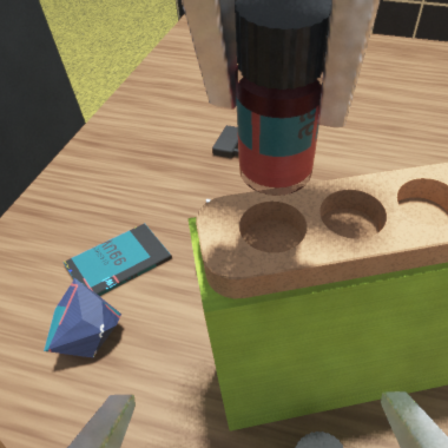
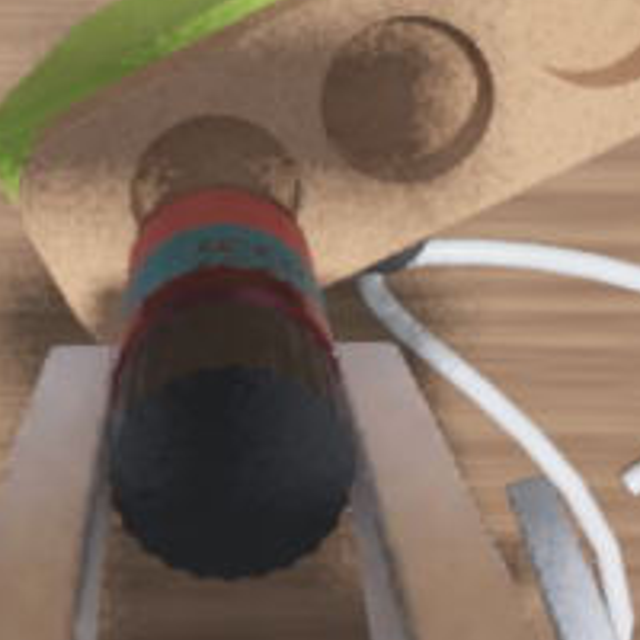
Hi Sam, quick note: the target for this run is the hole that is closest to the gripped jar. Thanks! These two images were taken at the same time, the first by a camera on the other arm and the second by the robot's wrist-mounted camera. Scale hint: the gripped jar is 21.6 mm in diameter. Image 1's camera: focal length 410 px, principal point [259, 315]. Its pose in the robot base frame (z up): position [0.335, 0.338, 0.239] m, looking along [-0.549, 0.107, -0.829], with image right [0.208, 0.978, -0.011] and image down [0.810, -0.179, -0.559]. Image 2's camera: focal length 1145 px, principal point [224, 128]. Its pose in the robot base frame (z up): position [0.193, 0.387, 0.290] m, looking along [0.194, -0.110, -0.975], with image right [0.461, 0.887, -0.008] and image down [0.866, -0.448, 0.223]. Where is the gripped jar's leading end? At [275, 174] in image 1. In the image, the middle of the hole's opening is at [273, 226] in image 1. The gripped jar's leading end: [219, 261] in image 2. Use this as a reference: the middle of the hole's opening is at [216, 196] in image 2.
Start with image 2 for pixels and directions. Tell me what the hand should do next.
It's lined up and straight, so guide it straight in.
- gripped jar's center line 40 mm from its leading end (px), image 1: [282, 27]
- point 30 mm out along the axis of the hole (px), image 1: [276, 153]
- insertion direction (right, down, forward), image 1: [0.00, 0.50, 0.87]
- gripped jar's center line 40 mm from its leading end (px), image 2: [229, 446]
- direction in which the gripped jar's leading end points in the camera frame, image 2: [-0.03, -0.29, 0.96]
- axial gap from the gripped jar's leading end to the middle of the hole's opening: 22.5 mm
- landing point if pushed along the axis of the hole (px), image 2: [216, 196]
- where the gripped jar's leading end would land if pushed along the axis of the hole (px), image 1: [273, 226]
